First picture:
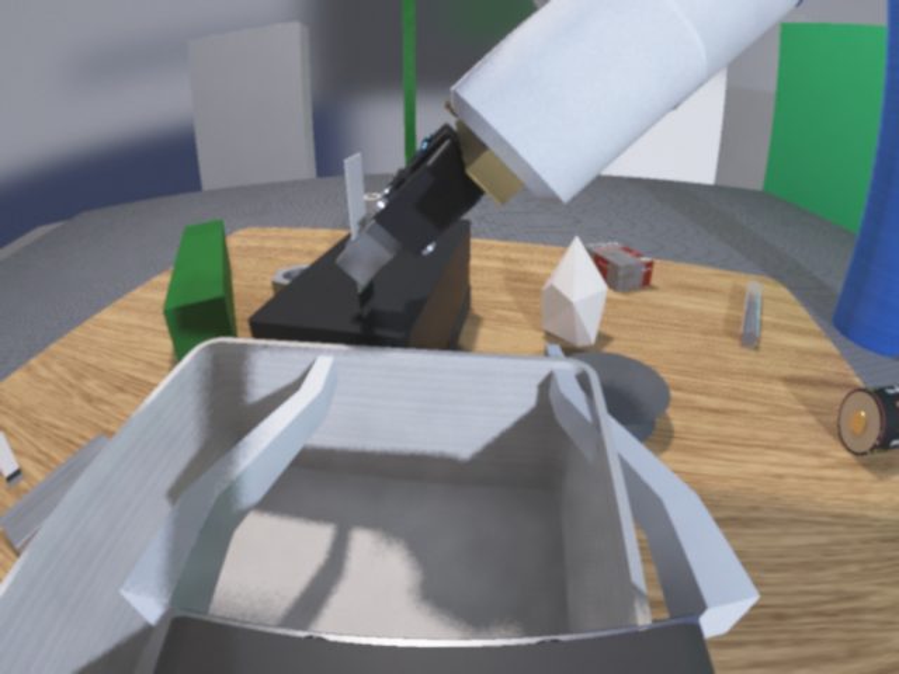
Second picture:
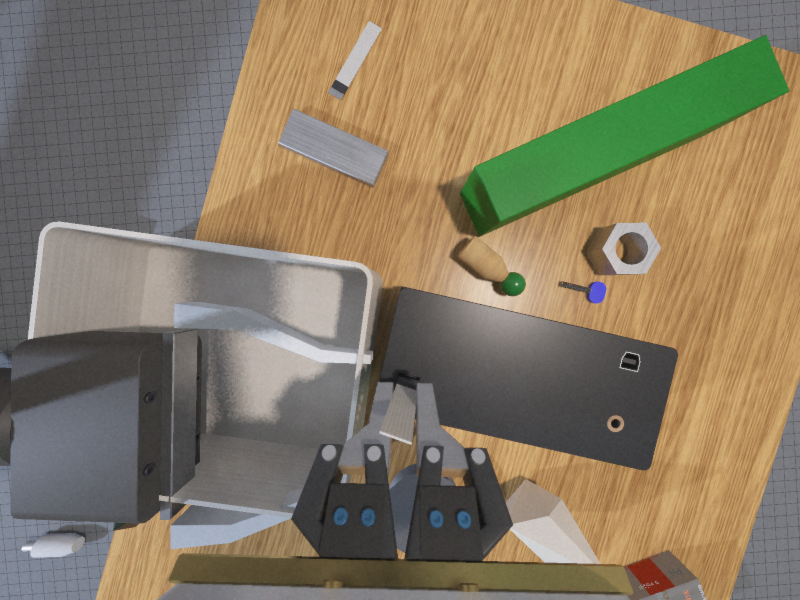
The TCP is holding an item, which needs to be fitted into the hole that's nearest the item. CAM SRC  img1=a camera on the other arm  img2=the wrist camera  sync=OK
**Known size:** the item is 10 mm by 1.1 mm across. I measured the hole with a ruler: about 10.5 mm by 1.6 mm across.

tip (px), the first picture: [368, 310]
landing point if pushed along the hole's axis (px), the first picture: [368, 313]
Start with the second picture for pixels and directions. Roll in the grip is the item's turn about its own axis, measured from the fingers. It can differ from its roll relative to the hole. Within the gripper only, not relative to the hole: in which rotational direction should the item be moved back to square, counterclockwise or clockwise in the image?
Counterclockwise
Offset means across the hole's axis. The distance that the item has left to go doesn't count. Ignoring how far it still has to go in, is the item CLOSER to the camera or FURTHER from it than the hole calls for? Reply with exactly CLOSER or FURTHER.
FURTHER
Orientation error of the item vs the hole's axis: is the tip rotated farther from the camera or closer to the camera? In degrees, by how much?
1° farther
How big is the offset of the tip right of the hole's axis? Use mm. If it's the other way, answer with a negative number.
-0.3
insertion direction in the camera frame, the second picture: [0.00, -0.02, 1.00]
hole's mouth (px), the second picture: [409, 377]
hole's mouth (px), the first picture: [363, 313]
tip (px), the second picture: [408, 381]
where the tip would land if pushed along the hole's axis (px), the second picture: [408, 380]
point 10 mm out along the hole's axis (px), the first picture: [361, 287]
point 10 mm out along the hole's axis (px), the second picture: [409, 383]
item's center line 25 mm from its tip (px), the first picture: [361, 246]
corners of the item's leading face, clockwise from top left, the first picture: [372, 303], [375, 304], [364, 318], [361, 317]
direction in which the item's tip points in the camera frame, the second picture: [0.08, -0.01, 1.00]
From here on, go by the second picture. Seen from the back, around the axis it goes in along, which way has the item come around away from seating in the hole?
Clockwise
